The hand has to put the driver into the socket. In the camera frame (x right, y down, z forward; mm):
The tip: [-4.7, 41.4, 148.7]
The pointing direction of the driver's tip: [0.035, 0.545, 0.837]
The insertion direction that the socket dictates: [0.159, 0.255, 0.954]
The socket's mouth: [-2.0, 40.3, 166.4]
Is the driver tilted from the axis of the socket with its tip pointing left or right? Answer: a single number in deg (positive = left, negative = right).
7

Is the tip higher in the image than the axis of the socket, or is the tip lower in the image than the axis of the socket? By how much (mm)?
Lower, 5.6 mm

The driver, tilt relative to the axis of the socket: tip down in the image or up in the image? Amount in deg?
Down, 18°
